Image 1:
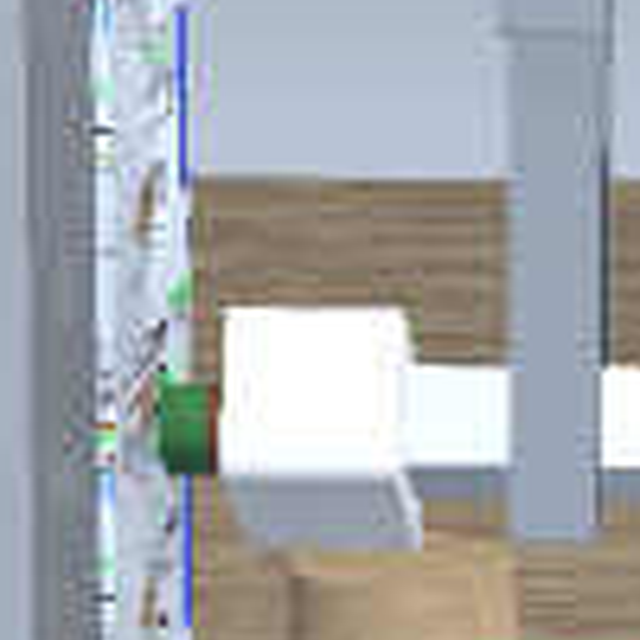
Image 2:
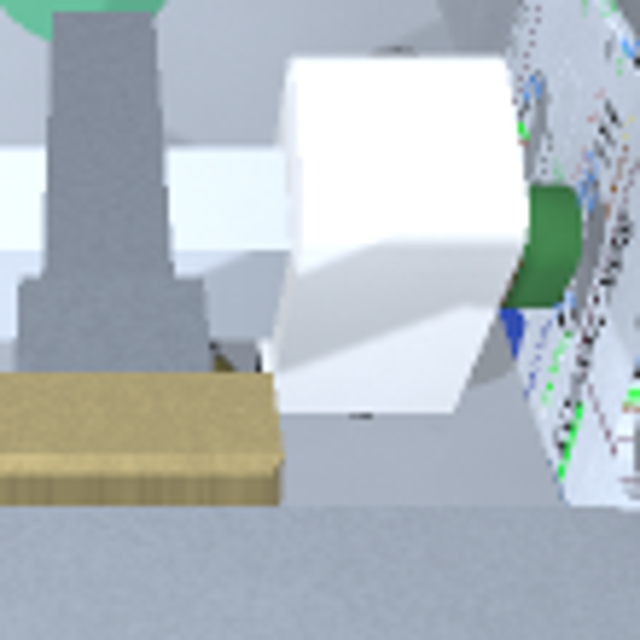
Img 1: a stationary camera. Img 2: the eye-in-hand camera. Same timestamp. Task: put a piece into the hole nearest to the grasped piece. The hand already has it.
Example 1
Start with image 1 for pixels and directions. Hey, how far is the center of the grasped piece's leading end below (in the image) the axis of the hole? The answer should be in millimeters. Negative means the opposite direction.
+2

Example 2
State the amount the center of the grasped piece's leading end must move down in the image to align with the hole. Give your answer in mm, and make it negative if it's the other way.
-2
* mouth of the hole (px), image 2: (579, 261)
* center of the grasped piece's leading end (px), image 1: (164, 429)

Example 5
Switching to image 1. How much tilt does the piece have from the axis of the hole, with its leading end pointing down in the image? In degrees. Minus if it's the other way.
+1

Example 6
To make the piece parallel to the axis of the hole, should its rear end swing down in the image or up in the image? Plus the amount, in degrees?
down, 1°
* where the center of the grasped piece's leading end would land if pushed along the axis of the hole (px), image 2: (573, 247)
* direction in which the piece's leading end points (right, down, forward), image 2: [1.00, 0.00, 0.00]
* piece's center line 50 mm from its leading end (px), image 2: (84, 246)
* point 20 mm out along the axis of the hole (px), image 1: (316, 414)
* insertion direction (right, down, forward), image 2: [1.00, 0.08, 0.05]

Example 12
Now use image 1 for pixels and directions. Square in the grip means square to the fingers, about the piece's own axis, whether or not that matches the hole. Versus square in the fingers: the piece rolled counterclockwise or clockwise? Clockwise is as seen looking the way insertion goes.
clockwise

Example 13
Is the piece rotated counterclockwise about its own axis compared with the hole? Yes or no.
no

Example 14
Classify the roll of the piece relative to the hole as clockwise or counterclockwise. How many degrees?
clockwise, 27°
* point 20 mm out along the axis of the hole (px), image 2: (388, 246)
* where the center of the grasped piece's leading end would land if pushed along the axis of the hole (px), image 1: (154, 428)
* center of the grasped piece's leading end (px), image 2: (562, 246)
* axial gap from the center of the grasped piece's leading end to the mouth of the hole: 1 mm
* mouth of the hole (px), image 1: (154, 408)
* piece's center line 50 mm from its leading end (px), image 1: (576, 436)

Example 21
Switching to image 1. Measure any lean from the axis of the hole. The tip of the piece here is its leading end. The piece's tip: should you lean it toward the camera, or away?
away

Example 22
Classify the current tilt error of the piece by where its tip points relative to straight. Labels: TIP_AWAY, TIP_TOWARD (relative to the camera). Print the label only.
TIP_TOWARD
